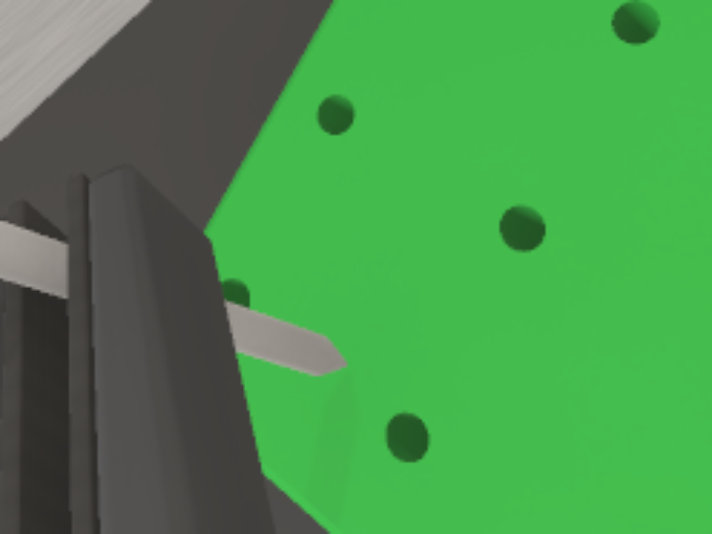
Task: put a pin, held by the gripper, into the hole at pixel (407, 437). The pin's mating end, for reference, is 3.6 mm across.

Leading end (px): (344, 364)
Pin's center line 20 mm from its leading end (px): (233, 326)
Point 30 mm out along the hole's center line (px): (248, 419)
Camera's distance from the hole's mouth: 13.6 cm
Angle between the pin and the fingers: 75°
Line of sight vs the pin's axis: 28°
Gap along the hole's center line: 1.1 mm
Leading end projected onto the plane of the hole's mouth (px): (349, 365)
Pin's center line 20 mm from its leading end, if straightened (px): (242, 343)
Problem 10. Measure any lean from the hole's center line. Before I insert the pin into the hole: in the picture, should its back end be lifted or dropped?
Dropped
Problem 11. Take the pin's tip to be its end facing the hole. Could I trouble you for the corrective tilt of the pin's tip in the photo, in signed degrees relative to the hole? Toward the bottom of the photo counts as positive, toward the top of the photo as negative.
-4°
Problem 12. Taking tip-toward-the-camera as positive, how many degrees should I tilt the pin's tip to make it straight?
-3 degrees
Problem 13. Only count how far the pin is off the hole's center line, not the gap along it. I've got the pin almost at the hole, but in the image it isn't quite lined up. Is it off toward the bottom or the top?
top
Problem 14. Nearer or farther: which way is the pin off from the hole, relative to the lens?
Farther
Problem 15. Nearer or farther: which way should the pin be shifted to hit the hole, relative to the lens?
Nearer
